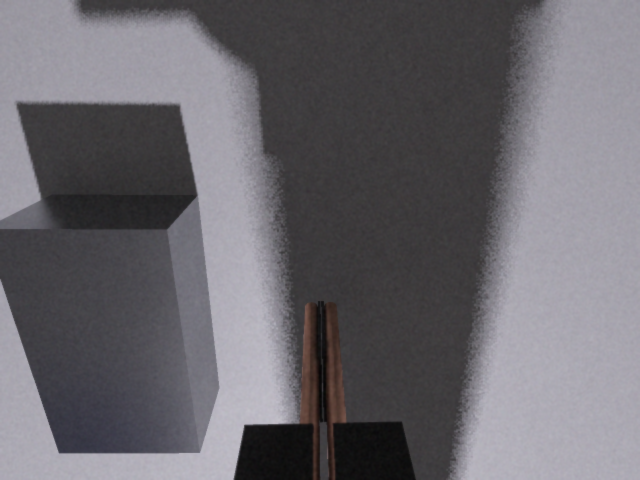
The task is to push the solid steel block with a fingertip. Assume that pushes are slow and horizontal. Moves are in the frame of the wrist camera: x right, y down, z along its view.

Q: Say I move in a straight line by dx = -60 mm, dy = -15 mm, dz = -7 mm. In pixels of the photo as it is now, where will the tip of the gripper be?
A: (122, 286)

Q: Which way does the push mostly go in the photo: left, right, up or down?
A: left

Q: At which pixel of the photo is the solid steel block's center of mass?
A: (127, 325)

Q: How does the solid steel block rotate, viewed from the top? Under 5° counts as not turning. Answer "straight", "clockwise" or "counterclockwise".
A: counterclockwise
